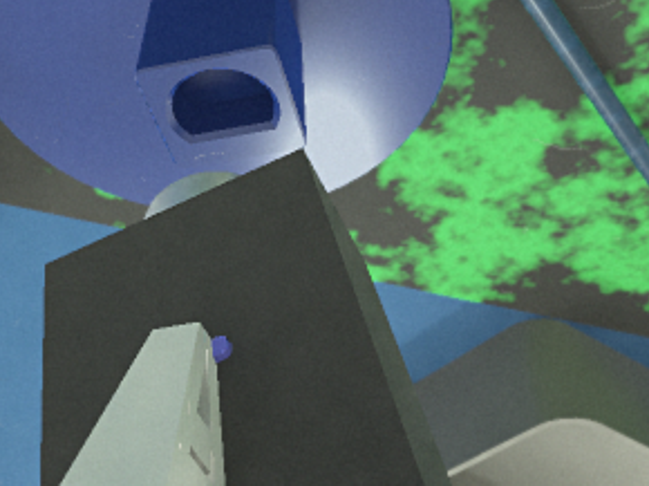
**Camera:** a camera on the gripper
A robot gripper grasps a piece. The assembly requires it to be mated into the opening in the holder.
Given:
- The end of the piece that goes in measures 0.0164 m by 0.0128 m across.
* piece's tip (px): (205, 213)
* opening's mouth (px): (222, 112)
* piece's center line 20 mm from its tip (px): (234, 360)
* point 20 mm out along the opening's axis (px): (215, 217)
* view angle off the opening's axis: 45 deg
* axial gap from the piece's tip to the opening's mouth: 23 mm
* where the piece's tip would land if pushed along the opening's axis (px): (216, 89)
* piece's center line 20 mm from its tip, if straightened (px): (192, 366)
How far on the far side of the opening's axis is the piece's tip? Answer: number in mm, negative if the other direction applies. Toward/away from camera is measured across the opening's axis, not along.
-5
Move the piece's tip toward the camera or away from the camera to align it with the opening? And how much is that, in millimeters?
away, 5 mm
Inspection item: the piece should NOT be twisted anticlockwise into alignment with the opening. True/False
True
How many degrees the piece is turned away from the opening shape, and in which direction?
7° counterclockwise
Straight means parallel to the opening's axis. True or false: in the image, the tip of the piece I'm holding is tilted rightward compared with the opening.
False
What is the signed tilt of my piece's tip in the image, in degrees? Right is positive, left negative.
-13°
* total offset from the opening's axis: 5 mm
